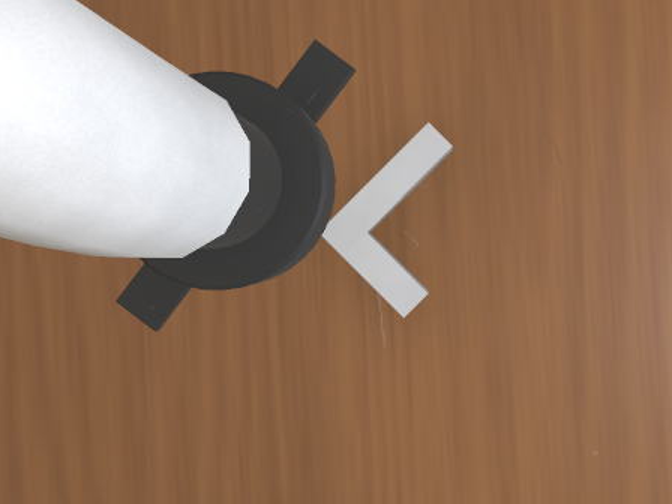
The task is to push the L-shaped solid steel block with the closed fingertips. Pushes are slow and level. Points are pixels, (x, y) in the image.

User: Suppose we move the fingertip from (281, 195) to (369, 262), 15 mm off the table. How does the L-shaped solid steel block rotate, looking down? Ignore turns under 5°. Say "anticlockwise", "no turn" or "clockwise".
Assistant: anticlockwise
